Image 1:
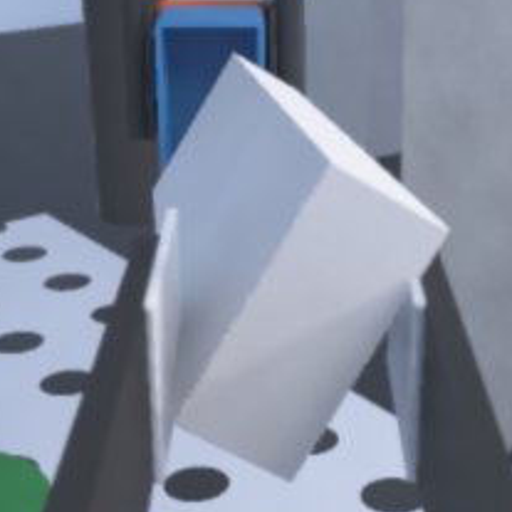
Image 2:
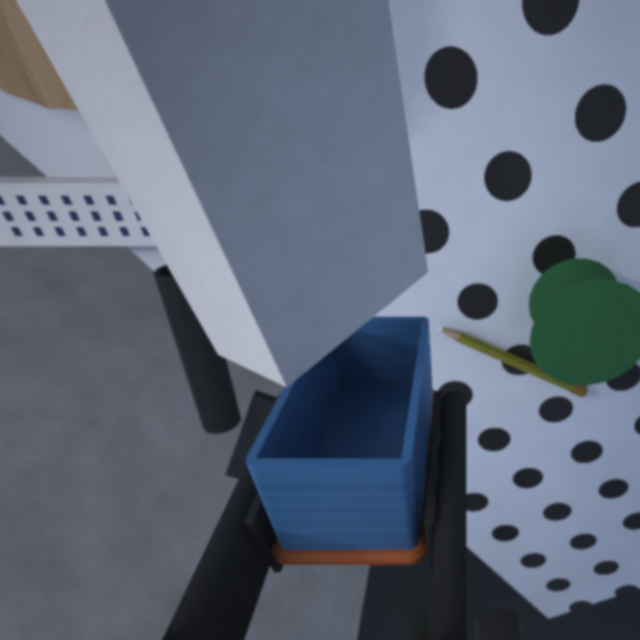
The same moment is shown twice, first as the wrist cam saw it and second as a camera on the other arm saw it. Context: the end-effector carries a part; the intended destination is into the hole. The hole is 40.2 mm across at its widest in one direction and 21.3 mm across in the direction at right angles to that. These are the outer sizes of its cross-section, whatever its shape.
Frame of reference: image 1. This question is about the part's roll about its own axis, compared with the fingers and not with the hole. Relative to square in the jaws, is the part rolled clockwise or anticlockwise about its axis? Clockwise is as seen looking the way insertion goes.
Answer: clockwise
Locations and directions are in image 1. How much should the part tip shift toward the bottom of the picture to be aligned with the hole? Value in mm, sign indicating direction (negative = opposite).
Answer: -2.7
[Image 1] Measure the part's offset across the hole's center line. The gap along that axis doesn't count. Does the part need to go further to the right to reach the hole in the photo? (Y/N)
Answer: N
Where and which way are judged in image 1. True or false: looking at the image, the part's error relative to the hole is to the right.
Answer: True
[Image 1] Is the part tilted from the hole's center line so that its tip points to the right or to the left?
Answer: left
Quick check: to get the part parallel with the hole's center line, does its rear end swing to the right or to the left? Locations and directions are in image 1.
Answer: left
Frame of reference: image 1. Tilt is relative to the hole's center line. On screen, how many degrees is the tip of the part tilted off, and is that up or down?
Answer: 5.5°, down
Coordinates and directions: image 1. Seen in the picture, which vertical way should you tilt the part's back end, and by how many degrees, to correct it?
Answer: Down, 5.5°
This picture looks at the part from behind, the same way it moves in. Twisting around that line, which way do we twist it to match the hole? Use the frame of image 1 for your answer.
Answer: Counterclockwise.
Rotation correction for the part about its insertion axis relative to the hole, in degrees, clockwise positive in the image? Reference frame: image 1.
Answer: -31.8
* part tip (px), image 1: (224, 140)
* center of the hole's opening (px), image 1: (212, 116)
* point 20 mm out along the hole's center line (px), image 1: (211, 138)
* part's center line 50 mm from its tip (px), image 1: (245, 185)
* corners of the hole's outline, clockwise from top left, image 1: (161, 27), (258, 27), (260, 199), (168, 201)
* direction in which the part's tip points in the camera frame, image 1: [-0.15, -0.24, 0.96]
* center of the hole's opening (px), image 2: (356, 374)
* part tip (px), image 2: (333, 310)
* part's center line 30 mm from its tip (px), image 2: (272, 120)
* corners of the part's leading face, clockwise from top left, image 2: (218, 355), (365, 257), (428, 273), (287, 388)
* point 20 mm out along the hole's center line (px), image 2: (338, 274)
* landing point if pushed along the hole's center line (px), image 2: (344, 366)
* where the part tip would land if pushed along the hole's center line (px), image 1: (224, 127)
